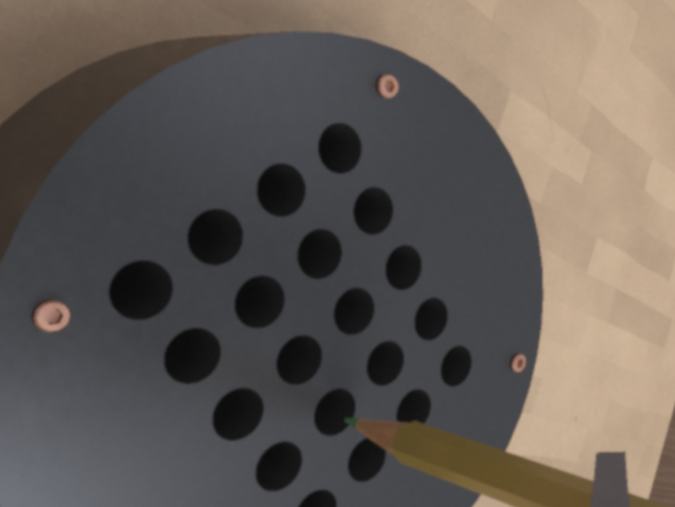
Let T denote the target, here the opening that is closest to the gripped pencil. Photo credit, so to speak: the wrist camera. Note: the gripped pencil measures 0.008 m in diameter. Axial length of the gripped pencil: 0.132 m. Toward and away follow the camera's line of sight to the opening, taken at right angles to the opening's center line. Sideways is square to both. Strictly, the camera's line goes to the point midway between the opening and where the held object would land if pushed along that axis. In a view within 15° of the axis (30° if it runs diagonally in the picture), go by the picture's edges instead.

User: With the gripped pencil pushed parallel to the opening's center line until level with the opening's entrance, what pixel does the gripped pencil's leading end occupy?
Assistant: (345, 419)
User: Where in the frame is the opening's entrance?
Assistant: (335, 412)
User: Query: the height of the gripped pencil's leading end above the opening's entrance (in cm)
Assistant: 0.02 cm
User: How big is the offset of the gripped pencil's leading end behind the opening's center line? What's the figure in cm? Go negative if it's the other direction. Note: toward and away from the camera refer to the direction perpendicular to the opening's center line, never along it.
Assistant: +0.32
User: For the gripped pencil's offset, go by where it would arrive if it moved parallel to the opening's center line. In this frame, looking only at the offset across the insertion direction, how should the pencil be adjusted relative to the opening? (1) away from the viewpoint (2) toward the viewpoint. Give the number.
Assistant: 2
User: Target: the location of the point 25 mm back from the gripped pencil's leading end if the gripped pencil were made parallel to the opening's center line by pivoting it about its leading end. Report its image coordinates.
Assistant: (429, 453)
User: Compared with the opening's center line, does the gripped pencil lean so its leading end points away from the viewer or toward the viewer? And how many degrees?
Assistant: away, 1.1°
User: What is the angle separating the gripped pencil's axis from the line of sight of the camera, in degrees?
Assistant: 38.7°
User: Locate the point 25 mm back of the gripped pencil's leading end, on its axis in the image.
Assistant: (429, 449)
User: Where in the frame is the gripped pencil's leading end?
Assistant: (346, 419)
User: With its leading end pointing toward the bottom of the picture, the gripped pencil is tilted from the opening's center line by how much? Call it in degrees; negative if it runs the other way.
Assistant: +1.2
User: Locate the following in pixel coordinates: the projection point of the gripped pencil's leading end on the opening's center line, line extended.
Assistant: (335, 412)
